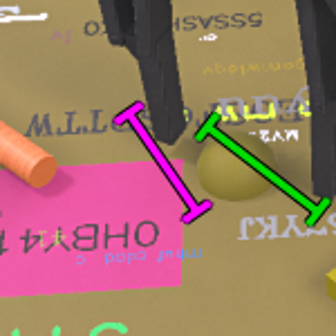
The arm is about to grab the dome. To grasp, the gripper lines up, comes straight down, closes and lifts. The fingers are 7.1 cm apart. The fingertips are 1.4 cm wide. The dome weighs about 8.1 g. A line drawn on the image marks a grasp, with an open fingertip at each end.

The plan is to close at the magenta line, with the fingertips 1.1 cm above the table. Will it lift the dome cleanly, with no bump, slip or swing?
No
